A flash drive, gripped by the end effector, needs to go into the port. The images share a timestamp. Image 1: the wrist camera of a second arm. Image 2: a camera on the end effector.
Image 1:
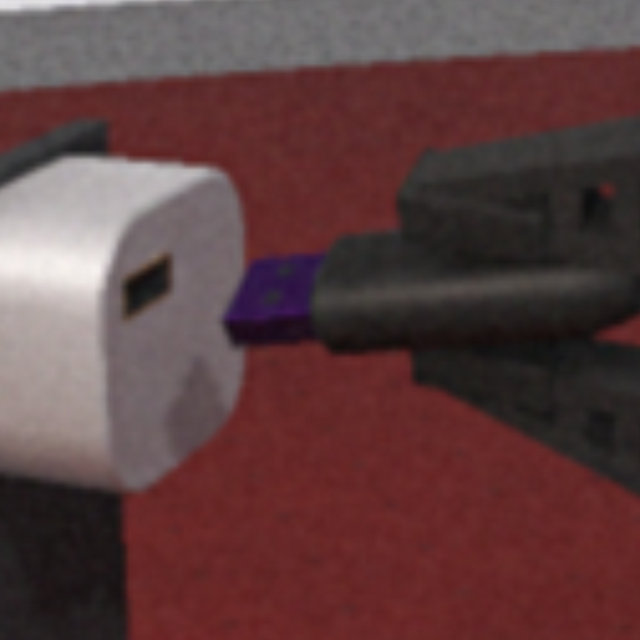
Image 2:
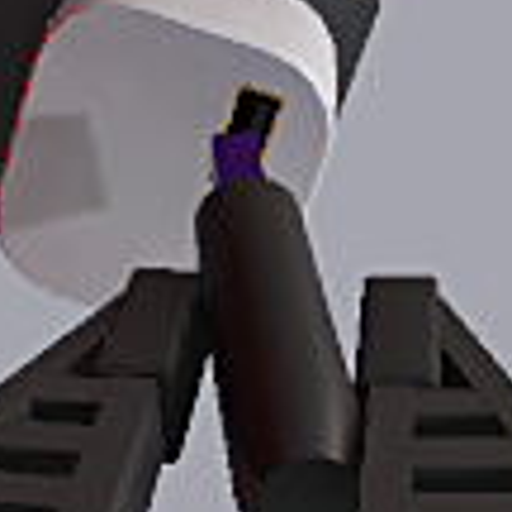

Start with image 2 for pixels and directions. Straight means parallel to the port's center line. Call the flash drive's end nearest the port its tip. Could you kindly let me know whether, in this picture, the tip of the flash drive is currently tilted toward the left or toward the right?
The tip is tilted toward the left.

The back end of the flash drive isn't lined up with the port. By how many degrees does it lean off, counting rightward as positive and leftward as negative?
+11°

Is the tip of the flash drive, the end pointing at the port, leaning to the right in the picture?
No

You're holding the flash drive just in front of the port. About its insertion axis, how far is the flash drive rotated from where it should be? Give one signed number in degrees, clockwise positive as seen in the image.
-21°

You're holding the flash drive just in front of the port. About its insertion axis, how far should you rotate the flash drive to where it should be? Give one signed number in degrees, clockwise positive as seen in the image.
+21°

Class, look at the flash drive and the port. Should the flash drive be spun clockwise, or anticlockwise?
clockwise

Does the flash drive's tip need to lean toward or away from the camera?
It needs to lean away from the camera.

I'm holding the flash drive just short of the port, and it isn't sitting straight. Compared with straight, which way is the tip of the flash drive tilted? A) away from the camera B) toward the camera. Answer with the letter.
B
